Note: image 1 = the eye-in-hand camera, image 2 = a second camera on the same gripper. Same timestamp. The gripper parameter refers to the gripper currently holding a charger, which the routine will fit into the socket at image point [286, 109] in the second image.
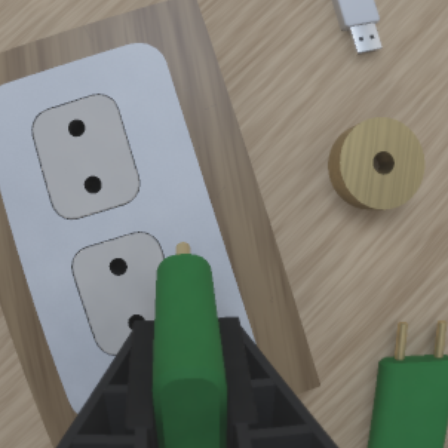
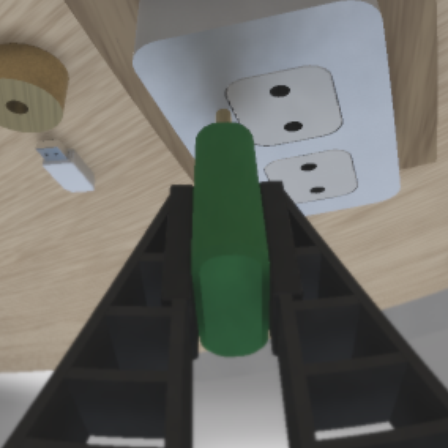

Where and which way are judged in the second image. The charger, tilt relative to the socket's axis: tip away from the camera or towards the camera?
away
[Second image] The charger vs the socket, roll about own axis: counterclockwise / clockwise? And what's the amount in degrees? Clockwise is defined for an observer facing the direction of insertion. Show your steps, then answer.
Across its tip, its midline runs from (217, 142) to (231, 142)
Matched to the socket, that would run from (217, 144) to (231, 140)
So it's rolled about 15° clockwise
Answer: clockwise, 15°
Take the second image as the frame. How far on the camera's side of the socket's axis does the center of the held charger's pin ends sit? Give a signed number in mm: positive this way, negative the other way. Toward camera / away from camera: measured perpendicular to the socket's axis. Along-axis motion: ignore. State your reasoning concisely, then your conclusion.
Tip at (224, 142), socket at (286, 109)
Gap along the axis ≈ 6.0 mm
Pushed straight in, it lands at (224, 125)
Its miss has a component of 10.8 px away from the camera
Scale that way ≈ 1.9 px/mm
Offset = 10.8 / 1.9 = 5.7 mm
Answer: -5.7
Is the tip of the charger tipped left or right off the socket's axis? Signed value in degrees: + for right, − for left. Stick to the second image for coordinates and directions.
-2
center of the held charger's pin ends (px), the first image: (184, 274)
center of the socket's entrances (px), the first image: (127, 295)
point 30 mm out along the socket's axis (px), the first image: (117, 313)
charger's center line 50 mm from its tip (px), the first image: (189, 390)
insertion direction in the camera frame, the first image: [-0.05, 0.13, 0.99]
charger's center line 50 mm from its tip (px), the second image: (230, 266)
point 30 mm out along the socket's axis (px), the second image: (297, 204)
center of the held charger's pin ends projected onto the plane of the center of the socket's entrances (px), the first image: (183, 272)
